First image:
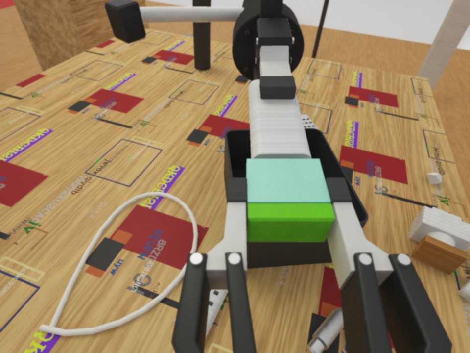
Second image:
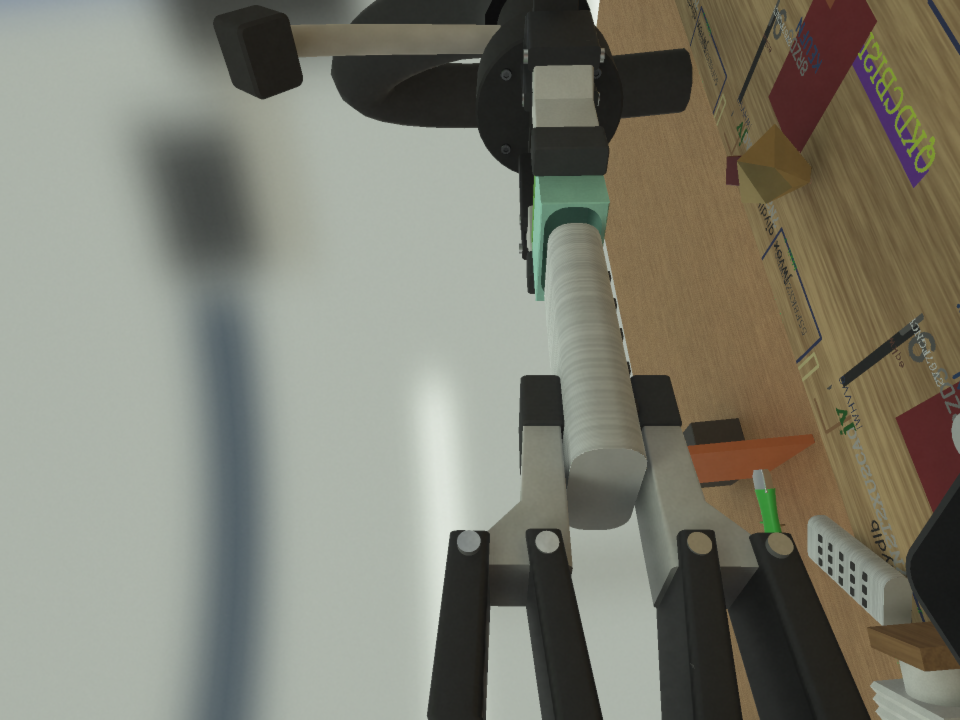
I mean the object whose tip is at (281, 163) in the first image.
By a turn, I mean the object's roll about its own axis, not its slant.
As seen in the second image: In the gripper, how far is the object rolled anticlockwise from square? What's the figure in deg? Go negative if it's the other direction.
0.0
